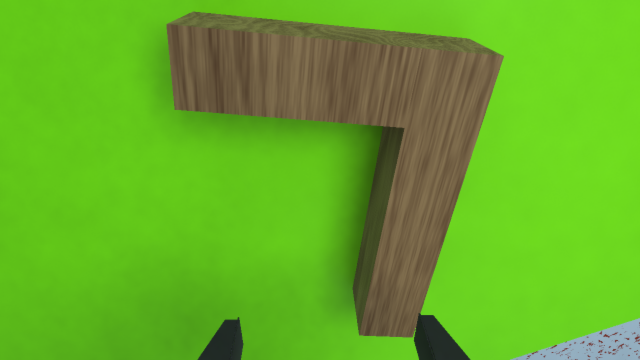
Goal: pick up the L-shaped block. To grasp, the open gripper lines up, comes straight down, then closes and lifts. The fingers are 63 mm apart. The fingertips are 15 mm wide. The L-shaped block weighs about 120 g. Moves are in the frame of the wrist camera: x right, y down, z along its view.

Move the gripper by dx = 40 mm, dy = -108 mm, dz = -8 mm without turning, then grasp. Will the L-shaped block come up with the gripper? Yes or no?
No

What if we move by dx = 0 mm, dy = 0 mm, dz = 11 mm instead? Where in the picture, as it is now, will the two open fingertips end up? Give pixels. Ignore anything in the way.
[247, 319] and [409, 316]

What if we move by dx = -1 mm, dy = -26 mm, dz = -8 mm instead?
[234, 262] and [419, 258]

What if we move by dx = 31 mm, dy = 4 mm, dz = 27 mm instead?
[325, 316] and [471, 313]

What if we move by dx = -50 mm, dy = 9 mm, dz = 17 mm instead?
[125, 338] and [282, 334]
